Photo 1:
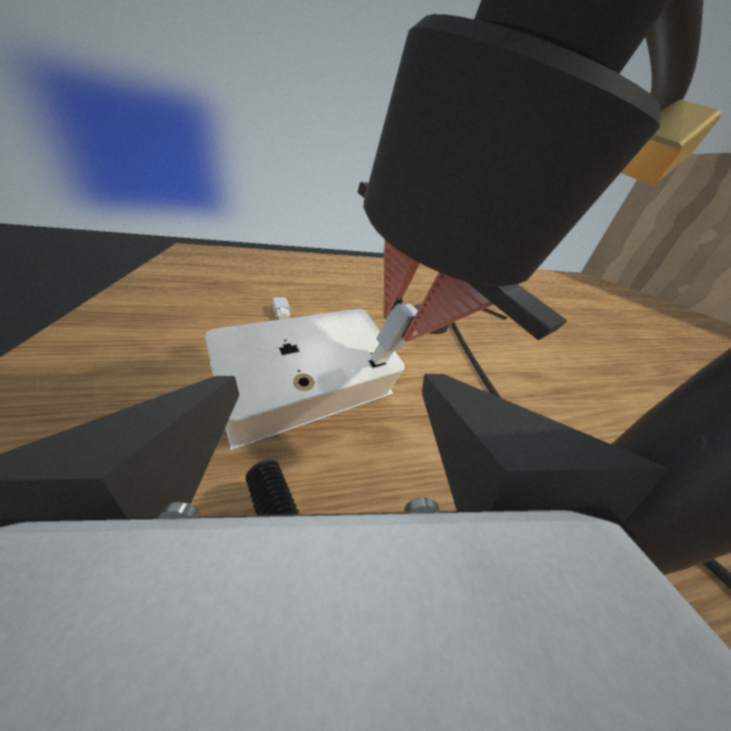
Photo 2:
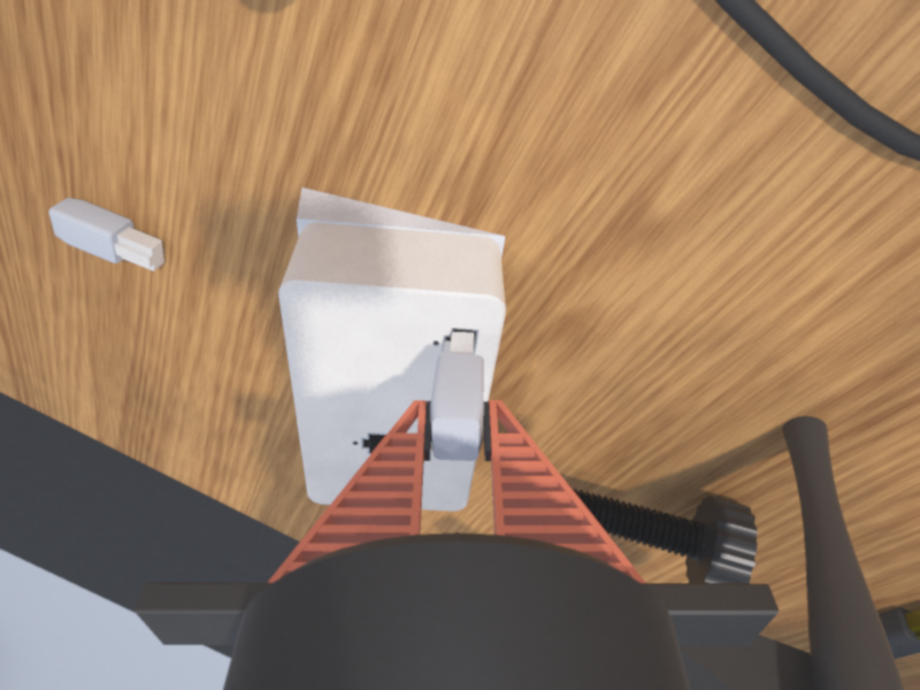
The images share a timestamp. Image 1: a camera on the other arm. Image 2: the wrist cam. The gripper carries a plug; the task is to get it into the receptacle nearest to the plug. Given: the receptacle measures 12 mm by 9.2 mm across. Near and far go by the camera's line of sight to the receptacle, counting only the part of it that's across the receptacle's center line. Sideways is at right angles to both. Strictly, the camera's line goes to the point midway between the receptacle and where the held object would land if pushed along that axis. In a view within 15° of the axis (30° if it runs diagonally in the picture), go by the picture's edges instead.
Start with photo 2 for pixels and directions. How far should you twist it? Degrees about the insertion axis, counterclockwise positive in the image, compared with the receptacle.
-5
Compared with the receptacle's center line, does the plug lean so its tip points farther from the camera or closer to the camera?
Farther
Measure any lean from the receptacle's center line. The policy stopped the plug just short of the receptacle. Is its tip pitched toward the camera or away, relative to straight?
Its tip is pitched away from the camera.
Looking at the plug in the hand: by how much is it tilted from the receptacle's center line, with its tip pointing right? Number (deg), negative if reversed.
2
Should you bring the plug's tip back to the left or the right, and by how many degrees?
The left, 2°
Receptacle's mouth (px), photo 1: [377, 362]
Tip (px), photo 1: [379, 359]
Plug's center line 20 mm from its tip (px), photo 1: [392, 338]
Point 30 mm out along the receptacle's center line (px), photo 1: [392, 331]
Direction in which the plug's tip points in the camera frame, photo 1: [-0.37, 0.71, 0.60]
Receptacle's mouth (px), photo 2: [463, 344]
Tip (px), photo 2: [462, 348]
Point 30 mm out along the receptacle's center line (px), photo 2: [463, 418]
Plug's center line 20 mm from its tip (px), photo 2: [459, 386]
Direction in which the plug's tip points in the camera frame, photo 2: [0.05, -0.54, 0.84]
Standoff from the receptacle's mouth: 2.3 mm
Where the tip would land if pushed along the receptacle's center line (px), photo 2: [462, 342]
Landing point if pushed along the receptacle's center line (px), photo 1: [378, 361]
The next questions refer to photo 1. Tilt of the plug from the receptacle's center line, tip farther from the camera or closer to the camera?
Closer
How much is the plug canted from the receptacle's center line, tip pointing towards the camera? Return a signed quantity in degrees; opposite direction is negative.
10
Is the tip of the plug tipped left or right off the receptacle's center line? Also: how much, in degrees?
4 degrees left
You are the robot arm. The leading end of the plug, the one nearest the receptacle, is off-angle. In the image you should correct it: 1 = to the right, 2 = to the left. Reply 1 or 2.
1
